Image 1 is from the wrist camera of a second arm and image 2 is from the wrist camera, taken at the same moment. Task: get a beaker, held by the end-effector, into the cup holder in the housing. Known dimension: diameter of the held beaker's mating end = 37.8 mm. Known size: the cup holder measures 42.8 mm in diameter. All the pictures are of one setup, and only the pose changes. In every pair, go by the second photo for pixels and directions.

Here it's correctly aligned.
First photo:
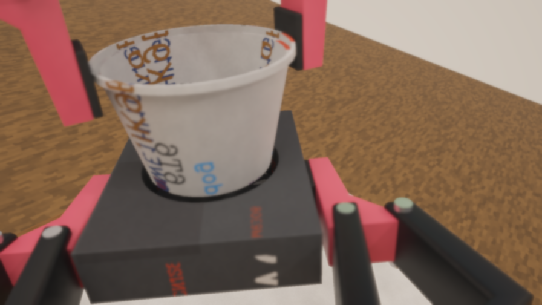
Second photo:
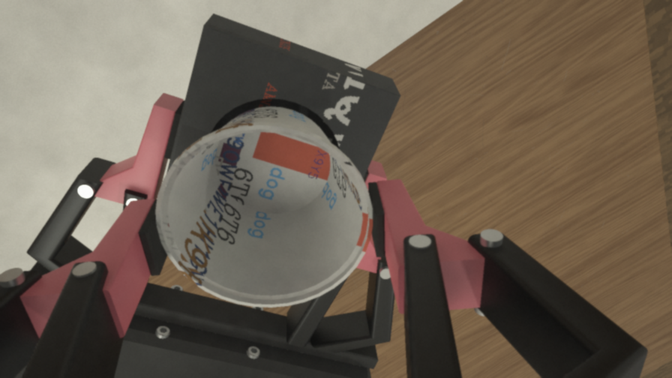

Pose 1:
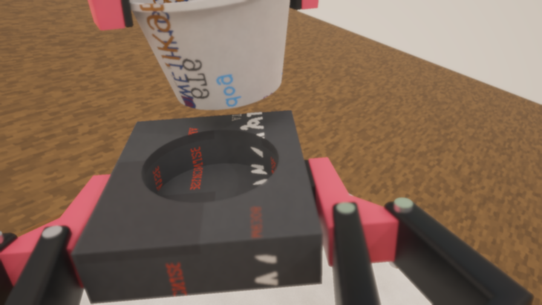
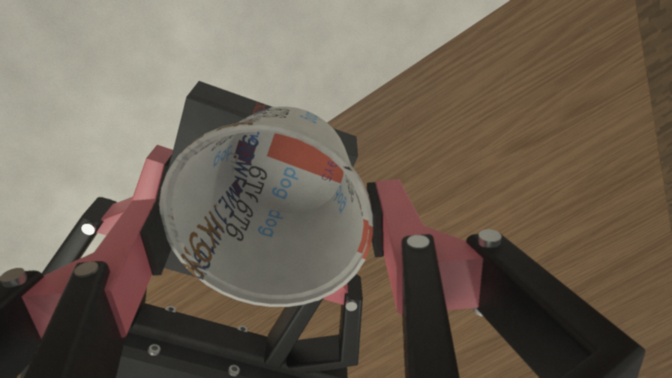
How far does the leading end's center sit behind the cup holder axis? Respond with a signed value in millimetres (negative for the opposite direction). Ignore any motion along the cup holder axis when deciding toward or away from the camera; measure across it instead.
-28.9

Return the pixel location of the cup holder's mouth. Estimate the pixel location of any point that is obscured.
(248, 210)

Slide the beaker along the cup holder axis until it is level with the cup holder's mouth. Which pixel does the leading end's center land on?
(291, 146)

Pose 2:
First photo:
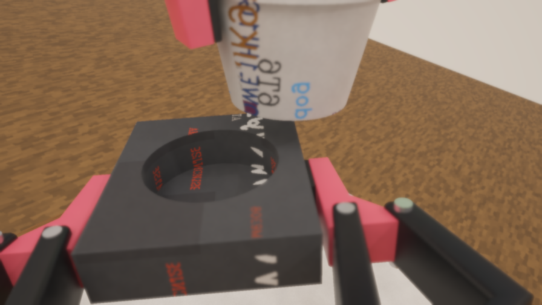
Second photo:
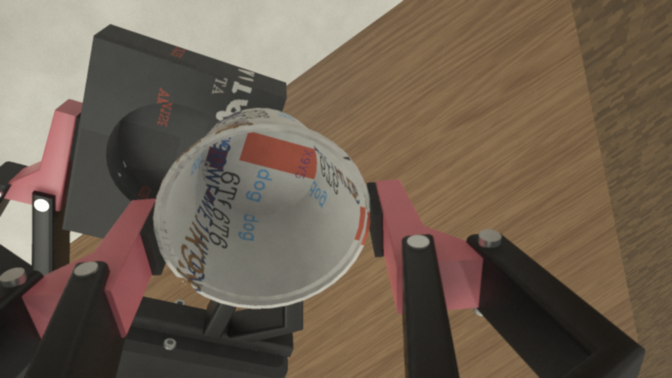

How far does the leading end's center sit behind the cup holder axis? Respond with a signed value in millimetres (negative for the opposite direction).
-13.7

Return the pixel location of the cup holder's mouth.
(173, 163)

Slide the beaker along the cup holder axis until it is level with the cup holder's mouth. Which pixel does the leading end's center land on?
(261, 148)
